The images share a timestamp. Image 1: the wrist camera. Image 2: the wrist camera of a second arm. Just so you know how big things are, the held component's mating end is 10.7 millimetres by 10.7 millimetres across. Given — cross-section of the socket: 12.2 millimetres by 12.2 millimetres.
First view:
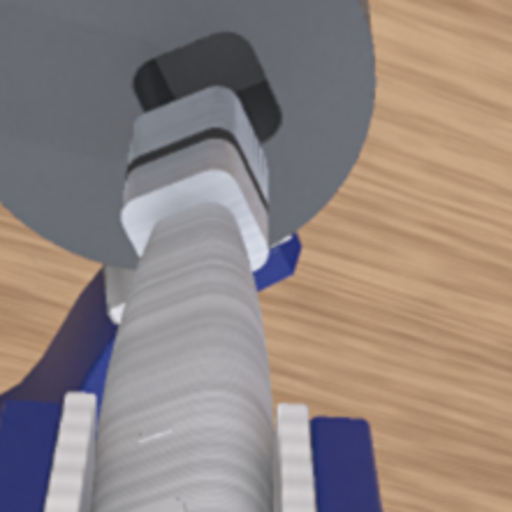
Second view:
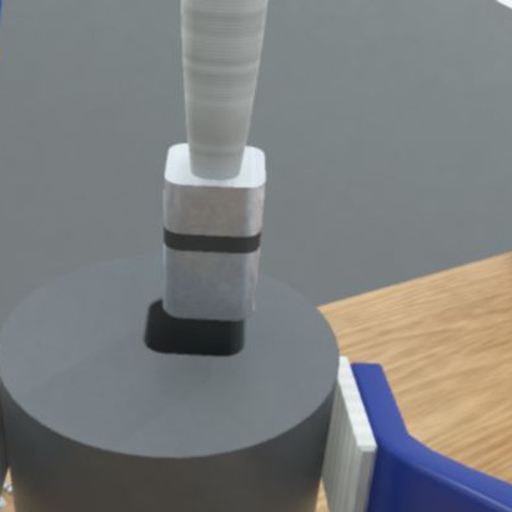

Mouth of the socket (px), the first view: [207, 102]
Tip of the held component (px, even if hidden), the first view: [199, 145]
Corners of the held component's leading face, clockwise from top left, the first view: [128, 120], [227, 80], [270, 170], [173, 207]
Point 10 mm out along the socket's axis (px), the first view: [204, 151]
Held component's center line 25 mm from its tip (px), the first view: [192, 285]
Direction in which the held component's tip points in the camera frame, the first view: [0.05, -0.59, 0.80]
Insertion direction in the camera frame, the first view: [0.05, -0.60, 0.80]
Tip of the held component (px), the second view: [208, 296]
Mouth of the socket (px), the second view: [195, 325]
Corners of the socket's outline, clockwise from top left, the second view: [150, 296], [244, 301], [244, 356], [142, 351]
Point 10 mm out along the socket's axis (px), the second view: [198, 255]
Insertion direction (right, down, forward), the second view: [-0.02, 0.79, 0.61]
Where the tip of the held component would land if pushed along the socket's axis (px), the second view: [207, 331]
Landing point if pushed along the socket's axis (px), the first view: [201, 120]

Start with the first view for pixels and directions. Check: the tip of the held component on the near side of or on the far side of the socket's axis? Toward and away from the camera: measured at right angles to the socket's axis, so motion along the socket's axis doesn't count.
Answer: Far side

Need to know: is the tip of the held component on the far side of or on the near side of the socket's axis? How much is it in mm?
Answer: 1.9 mm to the far side

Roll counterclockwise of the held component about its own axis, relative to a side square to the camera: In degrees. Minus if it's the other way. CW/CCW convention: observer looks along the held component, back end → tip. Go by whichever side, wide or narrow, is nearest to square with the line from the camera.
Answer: +26.7

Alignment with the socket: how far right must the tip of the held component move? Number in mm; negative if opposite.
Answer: +0.4

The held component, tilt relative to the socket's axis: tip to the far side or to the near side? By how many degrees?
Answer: 0.3° to the far side
